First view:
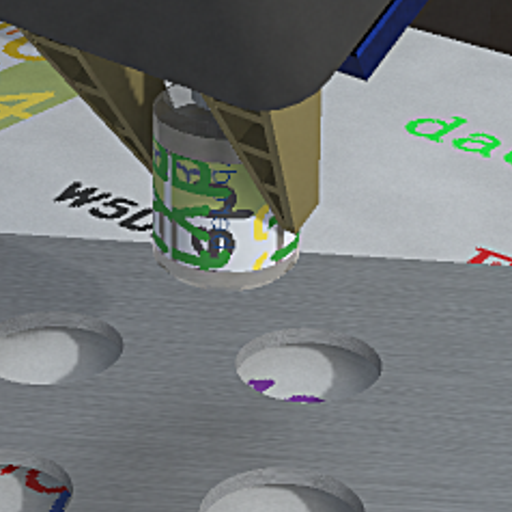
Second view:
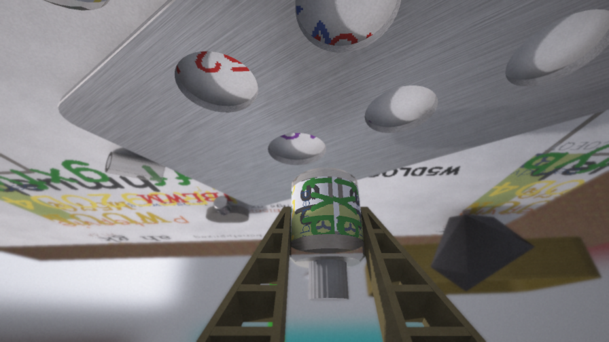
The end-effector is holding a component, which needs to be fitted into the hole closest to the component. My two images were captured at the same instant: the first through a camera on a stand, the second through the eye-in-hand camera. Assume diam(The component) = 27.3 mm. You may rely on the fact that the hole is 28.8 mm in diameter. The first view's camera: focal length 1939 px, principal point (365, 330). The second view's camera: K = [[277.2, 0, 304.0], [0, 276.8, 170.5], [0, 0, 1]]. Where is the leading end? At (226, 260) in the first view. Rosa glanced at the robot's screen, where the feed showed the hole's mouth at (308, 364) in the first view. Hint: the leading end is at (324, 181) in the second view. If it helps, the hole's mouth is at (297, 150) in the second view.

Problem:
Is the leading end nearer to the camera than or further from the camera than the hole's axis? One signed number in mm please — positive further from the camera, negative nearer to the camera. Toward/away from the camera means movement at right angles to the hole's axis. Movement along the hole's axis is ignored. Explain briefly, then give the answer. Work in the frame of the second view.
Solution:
The second view: leading end at (324, 181), hole at (297, 150)
The first view: leading end at (226, 260), hole at (308, 364)
Let g be the gap along the axis, d the offset away from the second view's camera, and s the offset to the right in the second view
s ≈ 12.0 mm
In the second view it looks 13.0 mm out along the axis: 0.83 g + 0.55 d - 0.03 s = 13.0
In the first view it looks -16.2 mm across the axis (right is positive): 0.57 d - 0.82 s = -16.2
Solving: g = 23.5 mm, d = -11.2 mm
Answer: -11.2
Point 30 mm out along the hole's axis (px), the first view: (312, 226)
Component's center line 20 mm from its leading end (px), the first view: (227, 164)
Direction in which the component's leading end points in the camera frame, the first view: [-0.05, 0.86, 0.51]
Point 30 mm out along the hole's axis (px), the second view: (297, 206)
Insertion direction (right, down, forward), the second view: [-0.02, -0.87, 0.49]
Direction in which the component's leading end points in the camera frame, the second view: [0.00, -0.87, 0.49]
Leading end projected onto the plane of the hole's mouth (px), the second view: (321, 136)
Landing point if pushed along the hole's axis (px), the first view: (225, 367)
